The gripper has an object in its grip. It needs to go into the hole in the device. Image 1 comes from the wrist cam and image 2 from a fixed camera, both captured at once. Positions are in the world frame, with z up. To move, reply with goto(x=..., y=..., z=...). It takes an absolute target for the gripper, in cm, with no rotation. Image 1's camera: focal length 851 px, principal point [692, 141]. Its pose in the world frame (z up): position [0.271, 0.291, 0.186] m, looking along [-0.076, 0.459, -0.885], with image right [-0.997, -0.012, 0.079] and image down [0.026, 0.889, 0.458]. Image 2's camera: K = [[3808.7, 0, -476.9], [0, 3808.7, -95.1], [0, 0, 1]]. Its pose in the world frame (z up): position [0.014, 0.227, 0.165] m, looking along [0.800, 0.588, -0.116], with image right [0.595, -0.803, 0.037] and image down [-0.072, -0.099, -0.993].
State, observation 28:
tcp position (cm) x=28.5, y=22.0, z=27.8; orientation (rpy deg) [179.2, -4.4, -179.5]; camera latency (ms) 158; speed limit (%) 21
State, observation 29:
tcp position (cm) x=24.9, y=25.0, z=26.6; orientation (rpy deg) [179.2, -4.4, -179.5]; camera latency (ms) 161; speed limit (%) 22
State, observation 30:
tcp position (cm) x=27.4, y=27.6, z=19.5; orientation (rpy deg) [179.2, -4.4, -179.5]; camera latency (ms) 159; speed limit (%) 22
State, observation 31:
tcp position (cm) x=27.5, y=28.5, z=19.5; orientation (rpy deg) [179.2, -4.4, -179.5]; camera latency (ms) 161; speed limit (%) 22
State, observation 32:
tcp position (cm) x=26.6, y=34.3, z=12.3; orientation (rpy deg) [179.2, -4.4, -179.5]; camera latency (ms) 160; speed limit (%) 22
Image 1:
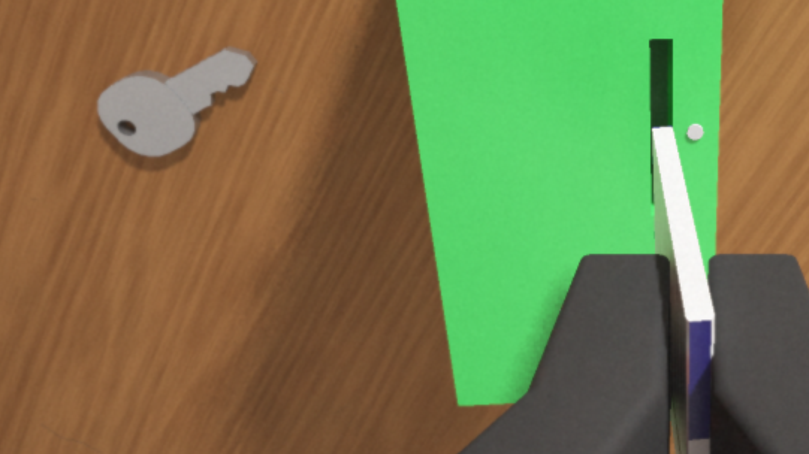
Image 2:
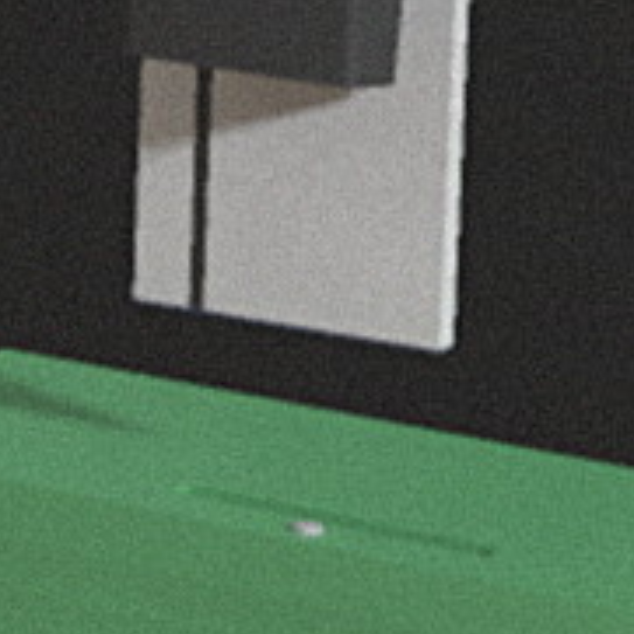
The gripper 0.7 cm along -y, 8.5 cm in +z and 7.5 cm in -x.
goto(x=19.1, y=33.6, z=20.8)

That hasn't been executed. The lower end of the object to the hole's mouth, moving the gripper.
goto(x=26.6, y=33.9, z=10.9)
